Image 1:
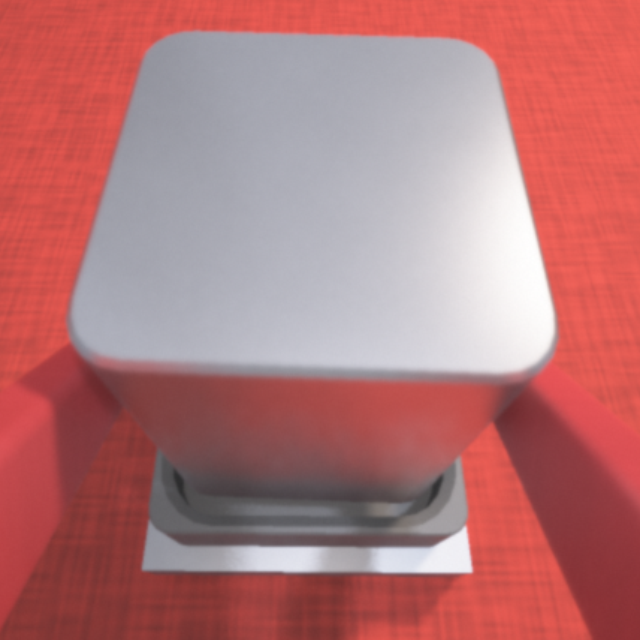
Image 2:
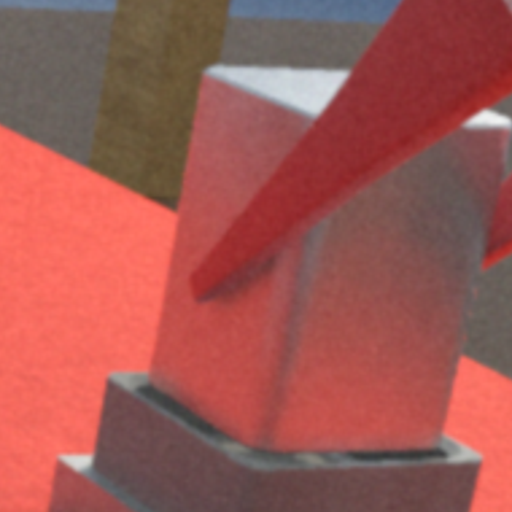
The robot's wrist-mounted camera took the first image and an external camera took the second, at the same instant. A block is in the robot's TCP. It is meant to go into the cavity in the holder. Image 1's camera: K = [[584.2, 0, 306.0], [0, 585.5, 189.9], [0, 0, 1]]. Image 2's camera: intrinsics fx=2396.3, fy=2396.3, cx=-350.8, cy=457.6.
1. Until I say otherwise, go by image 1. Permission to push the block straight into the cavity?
Yes. It's lined up and straight, so push it straight in.
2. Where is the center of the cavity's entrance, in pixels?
[309, 372]
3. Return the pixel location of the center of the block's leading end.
[309, 372]
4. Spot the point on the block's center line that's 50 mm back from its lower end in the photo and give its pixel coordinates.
[312, 252]
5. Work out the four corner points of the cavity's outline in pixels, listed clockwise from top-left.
[198, 260], [420, 262], [452, 515], [164, 513]
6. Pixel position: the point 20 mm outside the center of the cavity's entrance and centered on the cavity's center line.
[310, 334]
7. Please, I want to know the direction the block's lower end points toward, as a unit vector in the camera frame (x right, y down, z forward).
[-0.01, 0.59, 0.81]
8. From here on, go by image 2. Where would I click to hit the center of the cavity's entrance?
[290, 414]
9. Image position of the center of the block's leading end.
[290, 413]
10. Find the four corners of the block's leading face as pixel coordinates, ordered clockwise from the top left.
[140, 378], [321, 376], [448, 450], [255, 454]
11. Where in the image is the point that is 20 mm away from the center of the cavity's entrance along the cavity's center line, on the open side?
[308, 325]
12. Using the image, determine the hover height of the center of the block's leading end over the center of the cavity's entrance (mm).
0.2 mm
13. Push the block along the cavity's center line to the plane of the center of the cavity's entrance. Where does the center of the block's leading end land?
[290, 414]
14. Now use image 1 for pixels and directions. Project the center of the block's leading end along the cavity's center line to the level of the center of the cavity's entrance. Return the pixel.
[308, 372]
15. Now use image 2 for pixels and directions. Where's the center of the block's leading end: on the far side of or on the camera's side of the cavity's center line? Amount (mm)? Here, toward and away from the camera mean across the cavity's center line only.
camera's side, 0.1 mm
